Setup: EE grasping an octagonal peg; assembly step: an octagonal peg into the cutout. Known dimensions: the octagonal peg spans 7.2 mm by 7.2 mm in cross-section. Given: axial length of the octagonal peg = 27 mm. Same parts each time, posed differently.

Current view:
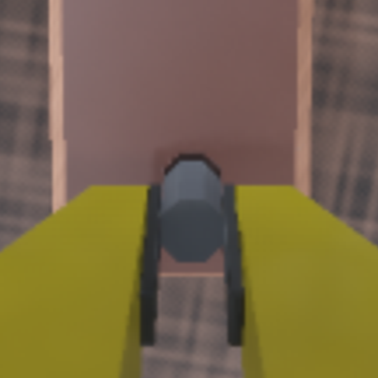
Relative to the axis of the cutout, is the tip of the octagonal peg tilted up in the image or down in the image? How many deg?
0°
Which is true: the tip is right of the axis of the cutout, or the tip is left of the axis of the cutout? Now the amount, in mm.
0.0 mm
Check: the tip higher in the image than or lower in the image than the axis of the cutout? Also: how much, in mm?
0.0 mm
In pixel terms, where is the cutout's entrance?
(191, 181)
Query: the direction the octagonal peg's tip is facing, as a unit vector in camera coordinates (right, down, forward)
[0.00, -0.21, 0.98]

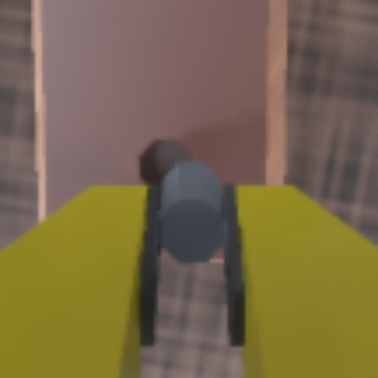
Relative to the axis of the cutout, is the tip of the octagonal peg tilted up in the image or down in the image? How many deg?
Down, 1°
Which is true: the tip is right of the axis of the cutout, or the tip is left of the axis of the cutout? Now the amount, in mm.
Right, 4.1 mm
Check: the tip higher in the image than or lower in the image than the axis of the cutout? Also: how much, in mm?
Lower, 0.4 mm
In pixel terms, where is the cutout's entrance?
(166, 168)
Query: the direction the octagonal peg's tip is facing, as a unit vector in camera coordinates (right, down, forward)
[0.00, -0.21, 0.98]

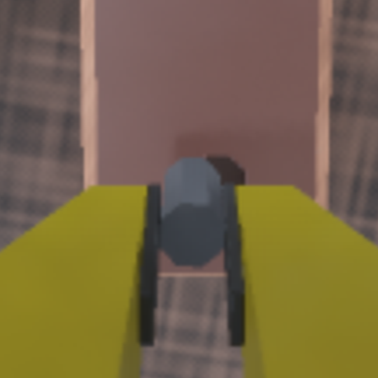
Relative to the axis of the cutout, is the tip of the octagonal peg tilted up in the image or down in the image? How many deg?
Up, 2°
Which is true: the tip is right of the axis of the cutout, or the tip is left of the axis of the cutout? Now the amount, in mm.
Left, 3.6 mm
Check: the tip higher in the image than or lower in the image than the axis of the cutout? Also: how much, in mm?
Higher, 2.4 mm
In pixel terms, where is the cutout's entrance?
(217, 183)
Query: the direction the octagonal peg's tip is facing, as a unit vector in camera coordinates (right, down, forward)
[0.00, -0.24, 0.97]

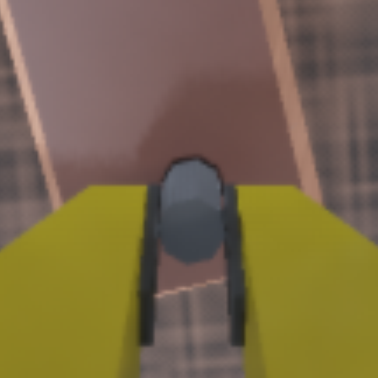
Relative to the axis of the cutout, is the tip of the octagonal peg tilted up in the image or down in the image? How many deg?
0°
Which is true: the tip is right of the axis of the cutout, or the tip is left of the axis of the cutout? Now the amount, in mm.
0.0 mm
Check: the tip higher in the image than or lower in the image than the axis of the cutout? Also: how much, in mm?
Lower, 0.2 mm
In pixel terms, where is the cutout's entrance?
(192, 186)
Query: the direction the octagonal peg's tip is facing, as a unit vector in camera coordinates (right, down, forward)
[0.00, -0.21, 0.98]

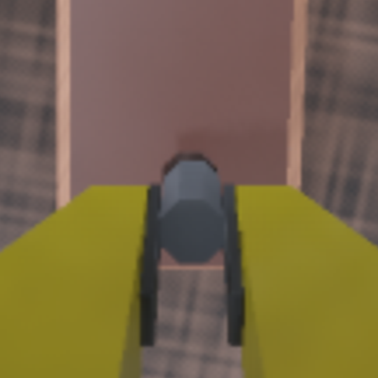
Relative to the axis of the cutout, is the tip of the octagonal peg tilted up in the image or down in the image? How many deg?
0°
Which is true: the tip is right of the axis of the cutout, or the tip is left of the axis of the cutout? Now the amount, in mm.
Right, 0.3 mm
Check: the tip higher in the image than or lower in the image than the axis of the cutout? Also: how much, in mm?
Higher, 1.7 mm
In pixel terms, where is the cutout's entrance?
(189, 179)
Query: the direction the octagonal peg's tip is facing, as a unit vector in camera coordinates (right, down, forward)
[0.00, -0.21, 0.98]
